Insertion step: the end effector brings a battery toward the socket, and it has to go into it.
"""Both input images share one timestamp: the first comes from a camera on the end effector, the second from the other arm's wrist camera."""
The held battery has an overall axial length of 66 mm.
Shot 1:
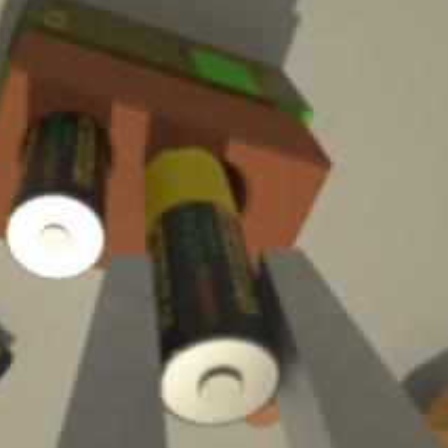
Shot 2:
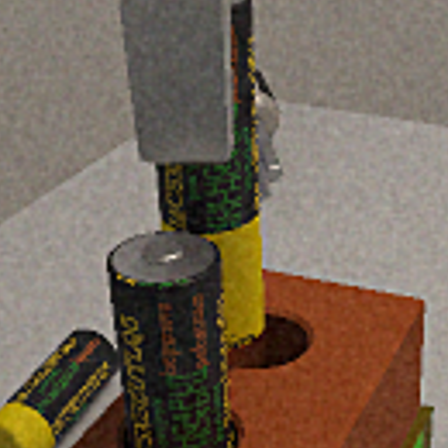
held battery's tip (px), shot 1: (183, 183)
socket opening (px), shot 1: (205, 198)
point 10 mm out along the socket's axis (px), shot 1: (210, 219)
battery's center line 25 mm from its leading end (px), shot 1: (194, 242)
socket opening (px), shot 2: (257, 336)
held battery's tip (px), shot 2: (217, 325)
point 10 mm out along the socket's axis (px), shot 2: (256, 293)
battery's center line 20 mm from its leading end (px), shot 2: (211, 234)
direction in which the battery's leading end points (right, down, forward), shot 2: [0.03, 0.92, 0.40]
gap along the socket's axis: 6.2 mm
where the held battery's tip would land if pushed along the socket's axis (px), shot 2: (218, 351)
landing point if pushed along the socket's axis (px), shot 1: (181, 171)

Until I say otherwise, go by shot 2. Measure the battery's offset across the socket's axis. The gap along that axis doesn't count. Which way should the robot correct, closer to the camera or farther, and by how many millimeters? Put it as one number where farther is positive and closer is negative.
+4.8 mm

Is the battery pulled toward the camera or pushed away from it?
pulled
